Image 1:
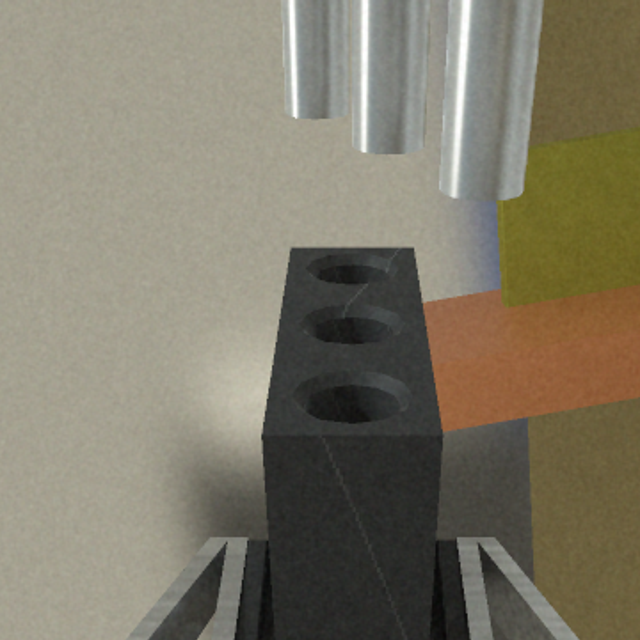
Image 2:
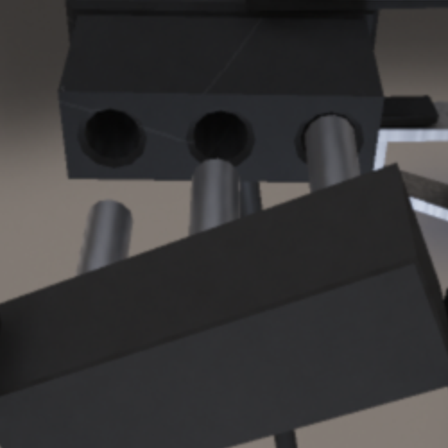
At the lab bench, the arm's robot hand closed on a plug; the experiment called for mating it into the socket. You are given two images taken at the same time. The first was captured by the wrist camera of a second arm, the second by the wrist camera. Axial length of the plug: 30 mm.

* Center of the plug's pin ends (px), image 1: (388, 146)
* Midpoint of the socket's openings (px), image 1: (352, 323)
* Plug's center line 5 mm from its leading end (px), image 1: (390, 58)
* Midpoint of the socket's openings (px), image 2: (220, 139)
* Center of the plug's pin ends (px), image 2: (215, 179)
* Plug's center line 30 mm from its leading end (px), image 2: (207, 392)
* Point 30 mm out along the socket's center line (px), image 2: (217, 316)
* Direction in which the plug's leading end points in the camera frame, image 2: [0.02, -0.71, 0.71]
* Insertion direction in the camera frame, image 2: [0.01, -0.71, 0.71]
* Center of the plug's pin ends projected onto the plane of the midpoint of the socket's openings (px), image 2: (217, 119)
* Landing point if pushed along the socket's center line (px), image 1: (384, 321)
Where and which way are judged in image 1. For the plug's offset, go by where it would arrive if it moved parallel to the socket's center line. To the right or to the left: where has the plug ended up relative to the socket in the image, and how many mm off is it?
To the right, 2 mm
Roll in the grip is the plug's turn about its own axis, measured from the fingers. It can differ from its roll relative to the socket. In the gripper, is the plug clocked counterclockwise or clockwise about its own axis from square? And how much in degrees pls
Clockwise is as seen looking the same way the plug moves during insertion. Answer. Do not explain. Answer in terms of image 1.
Counterclockwise, 25°
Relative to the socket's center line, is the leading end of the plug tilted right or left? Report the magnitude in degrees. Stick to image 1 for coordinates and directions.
0°
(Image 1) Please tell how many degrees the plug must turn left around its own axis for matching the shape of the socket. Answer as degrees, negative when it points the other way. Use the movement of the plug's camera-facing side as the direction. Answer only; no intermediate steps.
25
